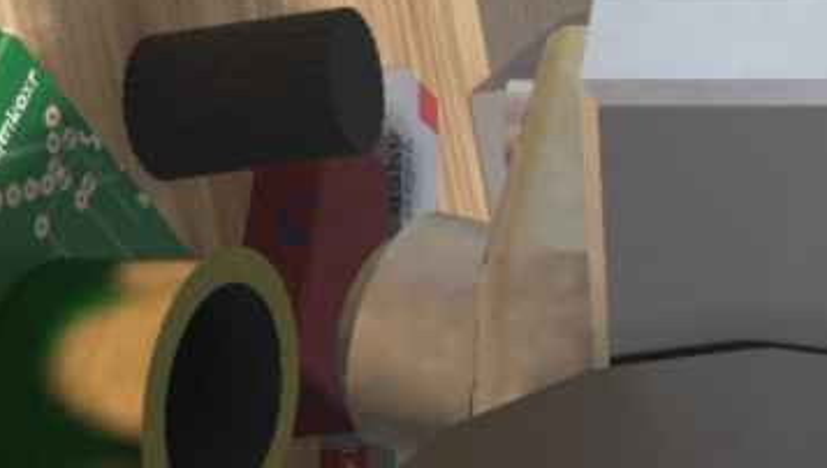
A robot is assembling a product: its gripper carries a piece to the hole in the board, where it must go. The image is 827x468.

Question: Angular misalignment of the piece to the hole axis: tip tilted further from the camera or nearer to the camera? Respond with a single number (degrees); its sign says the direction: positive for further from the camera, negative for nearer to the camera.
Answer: 2
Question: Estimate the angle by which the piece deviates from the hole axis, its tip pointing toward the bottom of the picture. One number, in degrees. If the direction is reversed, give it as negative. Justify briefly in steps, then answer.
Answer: Tip at (380, 318)
10 mm back along its center line: (507, 350)
If it were straight, that would be at (513, 320)
The difference has a component of 30.1 px toward the bottom of the picture
At about 14.93 px/mm, that's 30.1 / 14.93 = 2.0 mm
Its rear end leans asin(2.0 / 10) = 12° that way, so its tip points toward the top of the picture
Final answer: -12
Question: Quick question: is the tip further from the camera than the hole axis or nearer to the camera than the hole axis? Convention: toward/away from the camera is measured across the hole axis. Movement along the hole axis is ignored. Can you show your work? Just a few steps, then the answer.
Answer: Tip at (380, 318), hole at (226, 396)
Gap along the axis ≈ 15.9 mm
Pushed straight in, it lands at (178, 315)
Its miss has a component of 56.7 px nearer to the camera
Scale that way ≈ 7.12 px/mm
Offset = 56.7 / 7.12 = 8.0 mm
Final answer: Nearer
